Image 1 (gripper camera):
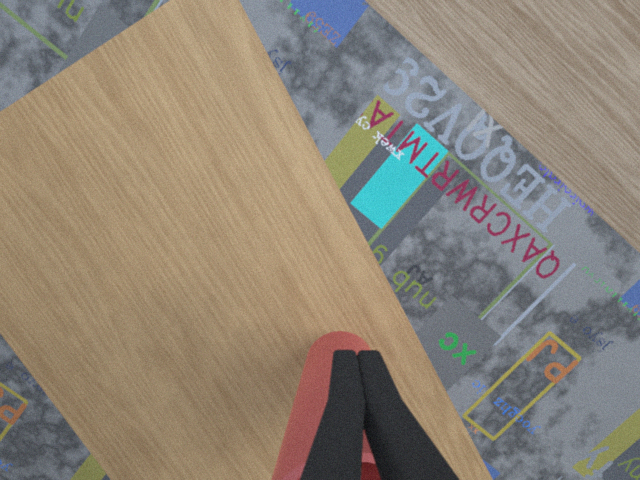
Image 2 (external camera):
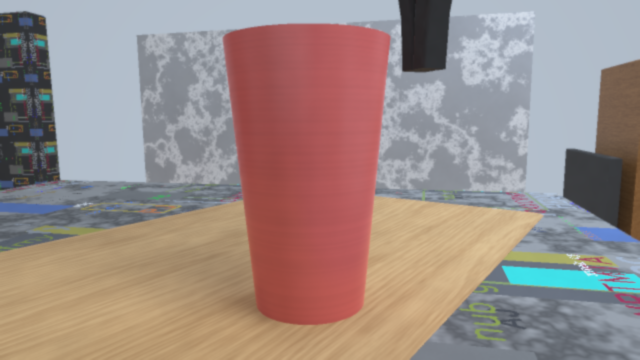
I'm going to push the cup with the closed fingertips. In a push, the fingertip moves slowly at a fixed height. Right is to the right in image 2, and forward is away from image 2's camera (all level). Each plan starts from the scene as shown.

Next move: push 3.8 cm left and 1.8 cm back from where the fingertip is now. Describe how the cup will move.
It starts to tip over.

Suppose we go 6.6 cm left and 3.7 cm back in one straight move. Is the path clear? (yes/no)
no

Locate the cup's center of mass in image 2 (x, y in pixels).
(308, 178)

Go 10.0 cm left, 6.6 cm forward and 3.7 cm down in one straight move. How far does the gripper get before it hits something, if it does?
All the way

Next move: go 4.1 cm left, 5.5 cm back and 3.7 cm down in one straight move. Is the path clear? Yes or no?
No

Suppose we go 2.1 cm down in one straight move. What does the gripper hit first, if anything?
Nothing
